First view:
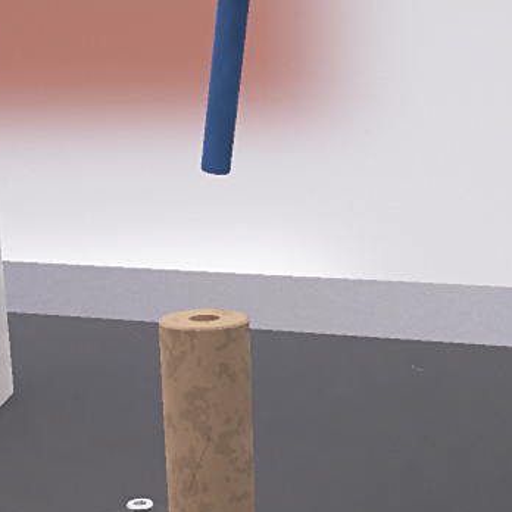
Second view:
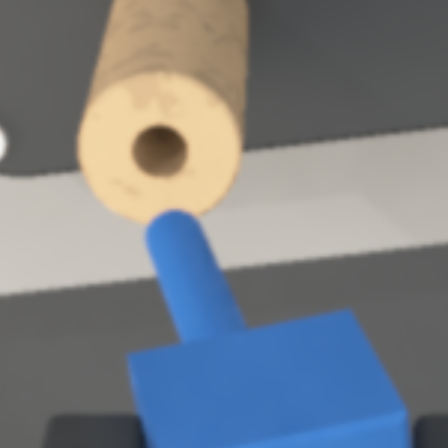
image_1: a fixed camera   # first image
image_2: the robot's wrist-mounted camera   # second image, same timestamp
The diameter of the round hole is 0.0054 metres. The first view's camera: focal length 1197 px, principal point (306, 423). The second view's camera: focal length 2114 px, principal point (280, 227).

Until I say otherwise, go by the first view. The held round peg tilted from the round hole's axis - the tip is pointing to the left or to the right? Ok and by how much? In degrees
left, 8 degrees
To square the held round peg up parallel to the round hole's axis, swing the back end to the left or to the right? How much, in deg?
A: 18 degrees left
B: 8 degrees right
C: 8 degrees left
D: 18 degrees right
C
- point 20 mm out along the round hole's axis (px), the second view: (147, 233)
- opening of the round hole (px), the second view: (160, 151)
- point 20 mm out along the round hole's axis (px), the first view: (198, 197)
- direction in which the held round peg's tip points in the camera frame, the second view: [-0.20, -0.37, 0.91]
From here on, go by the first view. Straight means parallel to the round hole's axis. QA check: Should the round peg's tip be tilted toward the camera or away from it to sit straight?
The tip should be tilted 8° toward the camera.
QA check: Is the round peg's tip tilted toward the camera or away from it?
The tip is tilted 8° away from the camera.
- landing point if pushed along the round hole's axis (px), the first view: (220, 318)
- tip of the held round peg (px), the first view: (215, 171)
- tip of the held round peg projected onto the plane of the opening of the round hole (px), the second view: (185, 135)
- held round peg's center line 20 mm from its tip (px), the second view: (215, 338)
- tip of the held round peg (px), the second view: (173, 235)
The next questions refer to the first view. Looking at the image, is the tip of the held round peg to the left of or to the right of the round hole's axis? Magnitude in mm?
right, 2.8 mm
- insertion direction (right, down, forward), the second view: [0.00, -0.38, 0.93]
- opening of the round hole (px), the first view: (204, 318)
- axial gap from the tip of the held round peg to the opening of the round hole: 24.2 mm
